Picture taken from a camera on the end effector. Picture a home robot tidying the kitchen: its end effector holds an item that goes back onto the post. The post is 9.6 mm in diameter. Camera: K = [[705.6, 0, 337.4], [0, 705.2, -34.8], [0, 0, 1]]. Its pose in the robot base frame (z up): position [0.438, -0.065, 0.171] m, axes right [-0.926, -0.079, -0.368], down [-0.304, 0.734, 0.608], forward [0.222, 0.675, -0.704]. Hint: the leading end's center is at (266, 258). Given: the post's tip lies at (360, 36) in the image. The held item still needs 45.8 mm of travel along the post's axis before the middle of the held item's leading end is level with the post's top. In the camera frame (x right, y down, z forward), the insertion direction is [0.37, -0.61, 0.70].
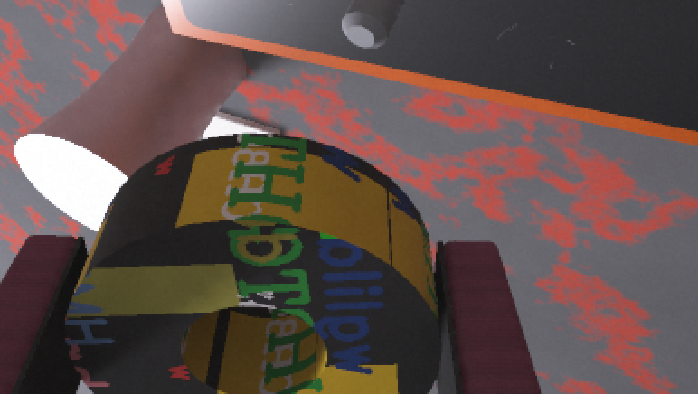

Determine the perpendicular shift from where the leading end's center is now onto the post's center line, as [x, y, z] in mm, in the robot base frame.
[1.8, -3.8, 0.0]
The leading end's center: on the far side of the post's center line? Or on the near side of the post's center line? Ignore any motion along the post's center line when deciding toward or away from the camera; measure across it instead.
far side
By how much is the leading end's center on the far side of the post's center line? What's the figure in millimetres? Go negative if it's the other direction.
3.3
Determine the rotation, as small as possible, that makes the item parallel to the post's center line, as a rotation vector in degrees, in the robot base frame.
[-15, 19, 0]
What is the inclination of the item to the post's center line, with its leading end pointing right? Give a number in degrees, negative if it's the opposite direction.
-15
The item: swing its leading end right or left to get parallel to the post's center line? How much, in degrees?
15° right
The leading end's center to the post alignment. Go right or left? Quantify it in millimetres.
2.5 mm left
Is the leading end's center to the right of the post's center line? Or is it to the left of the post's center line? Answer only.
right
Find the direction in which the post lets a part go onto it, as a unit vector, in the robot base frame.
[0.00, 0.00, -1.00]
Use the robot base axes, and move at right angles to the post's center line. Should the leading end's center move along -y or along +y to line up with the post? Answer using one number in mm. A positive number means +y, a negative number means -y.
-3.8
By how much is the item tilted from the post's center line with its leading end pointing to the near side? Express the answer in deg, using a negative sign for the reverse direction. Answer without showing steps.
-19
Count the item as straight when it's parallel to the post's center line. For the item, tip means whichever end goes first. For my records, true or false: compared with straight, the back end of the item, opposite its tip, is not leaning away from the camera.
True
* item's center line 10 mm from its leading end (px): (258, 317)
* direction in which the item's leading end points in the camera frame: [0.02, -0.47, 0.88]
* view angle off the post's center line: 49°
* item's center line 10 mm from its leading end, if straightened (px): (236, 320)
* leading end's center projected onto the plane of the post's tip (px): (367, 52)
